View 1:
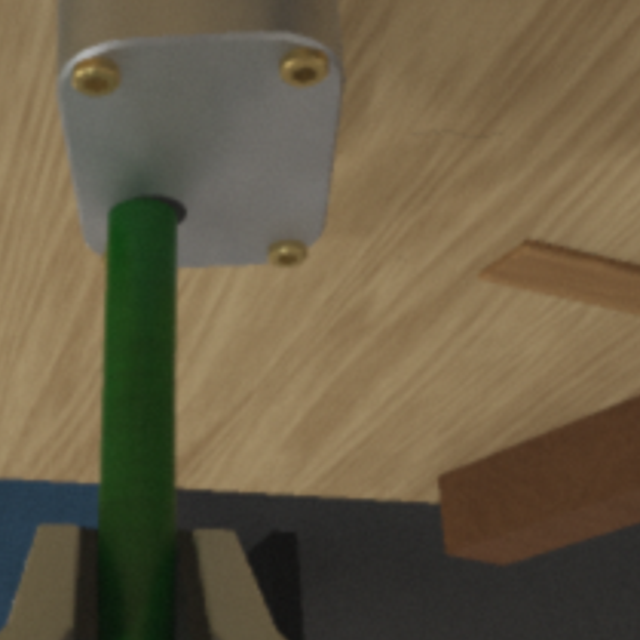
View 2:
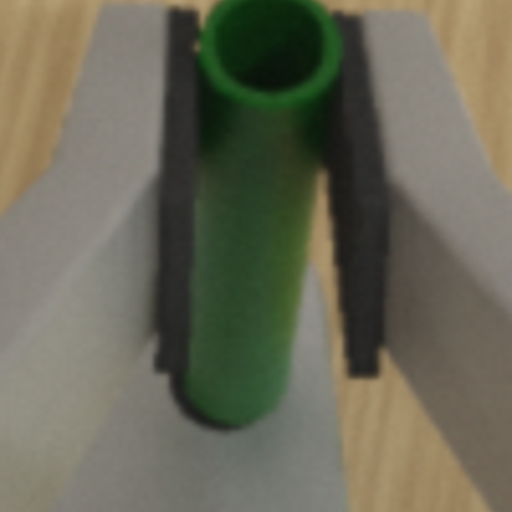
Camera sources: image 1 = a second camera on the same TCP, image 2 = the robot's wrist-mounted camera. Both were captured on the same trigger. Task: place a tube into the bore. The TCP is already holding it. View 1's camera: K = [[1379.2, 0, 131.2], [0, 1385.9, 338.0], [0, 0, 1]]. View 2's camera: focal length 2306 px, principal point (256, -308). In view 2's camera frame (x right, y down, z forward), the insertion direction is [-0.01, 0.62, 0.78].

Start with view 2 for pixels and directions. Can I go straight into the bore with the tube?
Not yet. Tilt the tube's back end 2° away from the camera, pivoting on its tip. Shift the tube 1.2 mm left. Then slide it straight in.
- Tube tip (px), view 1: (142, 217)
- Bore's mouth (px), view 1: (150, 213)
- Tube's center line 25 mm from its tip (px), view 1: (139, 373)
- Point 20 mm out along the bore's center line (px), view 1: (153, 339)
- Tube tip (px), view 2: (236, 371)
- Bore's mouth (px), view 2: (224, 376)
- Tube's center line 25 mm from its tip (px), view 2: (247, 269)
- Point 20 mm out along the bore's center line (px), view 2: (224, 288)
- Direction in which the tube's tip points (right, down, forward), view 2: [-0.04, 0.59, 0.81]
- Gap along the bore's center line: 0.4 mm
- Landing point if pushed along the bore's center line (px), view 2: (236, 373)
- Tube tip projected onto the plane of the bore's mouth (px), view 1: (142, 215)
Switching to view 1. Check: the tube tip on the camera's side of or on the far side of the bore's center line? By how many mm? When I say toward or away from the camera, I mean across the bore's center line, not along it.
0.3 mm to the far side
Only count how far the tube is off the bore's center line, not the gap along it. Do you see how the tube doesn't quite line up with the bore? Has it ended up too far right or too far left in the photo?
It's ended up too far left.
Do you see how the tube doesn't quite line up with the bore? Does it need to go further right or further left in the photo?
It needs to go further right.
